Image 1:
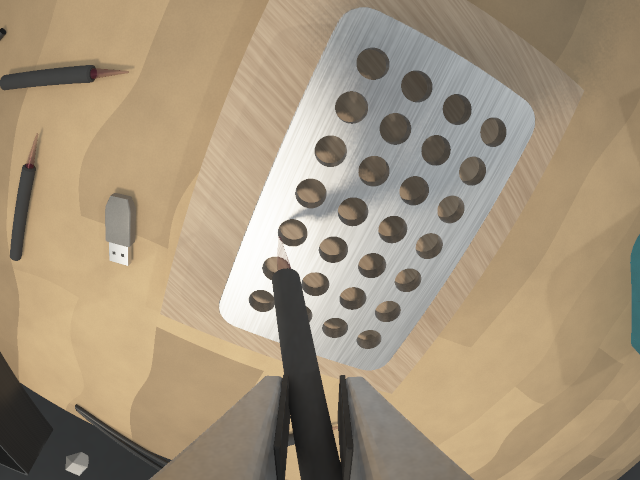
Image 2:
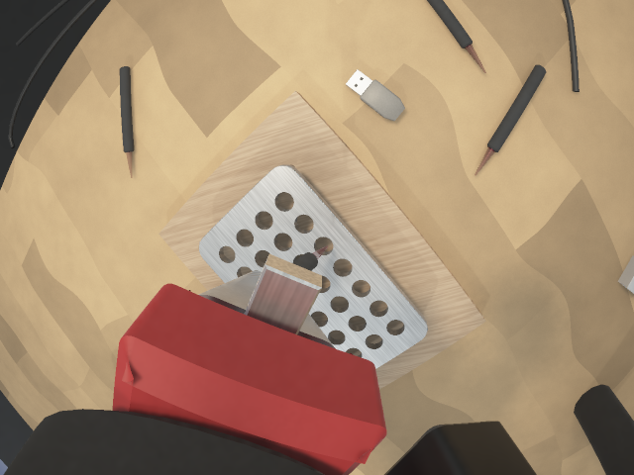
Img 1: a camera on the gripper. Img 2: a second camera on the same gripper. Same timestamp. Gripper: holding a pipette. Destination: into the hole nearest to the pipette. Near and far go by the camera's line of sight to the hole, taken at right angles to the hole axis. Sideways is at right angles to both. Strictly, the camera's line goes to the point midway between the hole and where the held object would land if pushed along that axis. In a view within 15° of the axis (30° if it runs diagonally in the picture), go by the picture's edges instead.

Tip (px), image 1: (279, 237)
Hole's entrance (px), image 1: (292, 233)
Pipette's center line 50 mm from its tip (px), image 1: (299, 358)
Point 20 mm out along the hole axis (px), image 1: (288, 257)
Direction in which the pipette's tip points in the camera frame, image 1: [-0.18, -0.60, 0.78]
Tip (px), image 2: (327, 246)
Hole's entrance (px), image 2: (323, 246)
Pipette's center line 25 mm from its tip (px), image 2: (306, 263)
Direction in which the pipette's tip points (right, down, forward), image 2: [0.43, -0.31, 0.84]
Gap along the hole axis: 8.7 mm
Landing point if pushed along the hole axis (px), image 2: (329, 241)
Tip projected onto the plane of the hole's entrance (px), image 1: (281, 228)

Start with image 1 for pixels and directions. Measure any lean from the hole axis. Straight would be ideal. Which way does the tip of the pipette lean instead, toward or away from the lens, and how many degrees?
Toward the lens, 11°

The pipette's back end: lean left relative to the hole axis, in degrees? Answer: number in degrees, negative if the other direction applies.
-13

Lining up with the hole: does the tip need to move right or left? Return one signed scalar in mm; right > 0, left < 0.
+4.3

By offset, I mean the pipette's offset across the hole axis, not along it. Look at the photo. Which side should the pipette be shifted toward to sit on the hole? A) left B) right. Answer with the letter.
B

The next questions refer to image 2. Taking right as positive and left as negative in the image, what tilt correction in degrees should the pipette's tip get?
-13°
